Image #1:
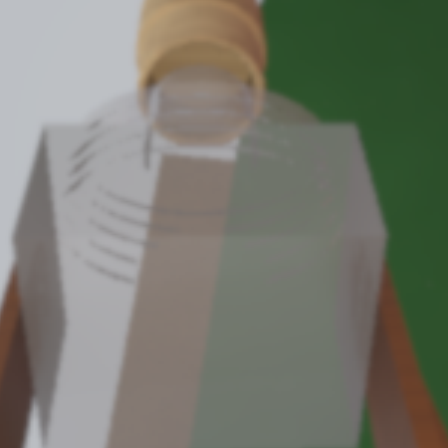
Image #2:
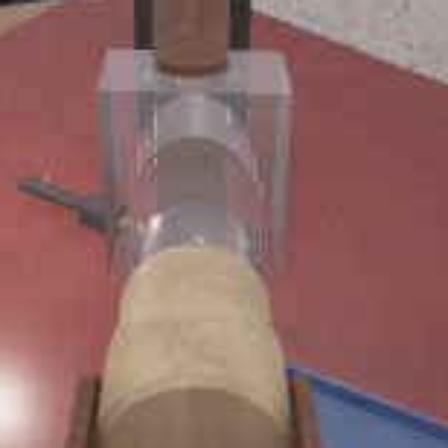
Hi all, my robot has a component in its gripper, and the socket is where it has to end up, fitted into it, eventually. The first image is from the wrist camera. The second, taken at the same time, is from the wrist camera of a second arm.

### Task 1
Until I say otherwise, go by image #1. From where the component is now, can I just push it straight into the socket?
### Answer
Yes. It's lined up and straight, so slide it straight in.
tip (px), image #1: (201, 108)
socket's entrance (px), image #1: (201, 95)
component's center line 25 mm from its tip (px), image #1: (201, 170)
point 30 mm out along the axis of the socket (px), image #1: (201, 166)
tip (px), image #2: (195, 290)
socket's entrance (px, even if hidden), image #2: (195, 307)
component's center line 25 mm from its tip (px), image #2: (195, 231)
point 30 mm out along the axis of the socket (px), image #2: (195, 234)
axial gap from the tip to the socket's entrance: 6.4 mm
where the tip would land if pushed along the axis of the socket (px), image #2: (195, 307)
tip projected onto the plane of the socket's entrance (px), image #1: (201, 95)
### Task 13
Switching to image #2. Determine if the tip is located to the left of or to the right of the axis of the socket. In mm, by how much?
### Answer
0.0 mm
